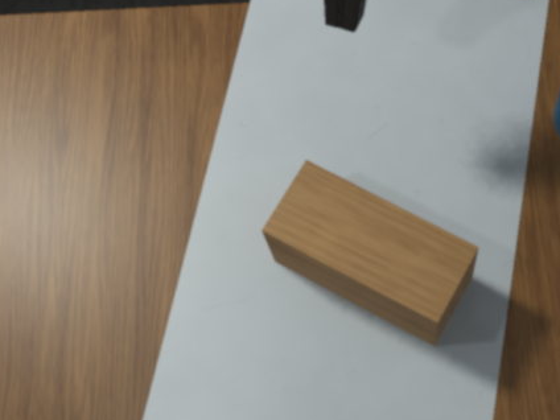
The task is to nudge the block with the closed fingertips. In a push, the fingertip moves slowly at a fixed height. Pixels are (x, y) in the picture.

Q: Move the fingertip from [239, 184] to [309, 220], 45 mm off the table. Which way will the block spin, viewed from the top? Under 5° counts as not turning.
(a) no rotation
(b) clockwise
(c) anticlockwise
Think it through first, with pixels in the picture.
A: In the picture, it goes mostly right.
The center of mass is at [371, 254].
The push's line passes through the center of mass.
Pushing right, through the center of mass, slides it with almost no turn.
Answer: a
